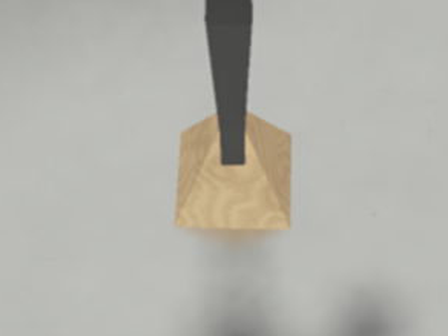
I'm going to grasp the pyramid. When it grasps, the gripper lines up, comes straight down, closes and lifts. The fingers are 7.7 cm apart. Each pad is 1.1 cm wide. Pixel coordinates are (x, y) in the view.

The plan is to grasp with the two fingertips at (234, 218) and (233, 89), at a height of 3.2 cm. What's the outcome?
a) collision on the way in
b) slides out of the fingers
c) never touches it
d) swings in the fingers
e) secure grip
e
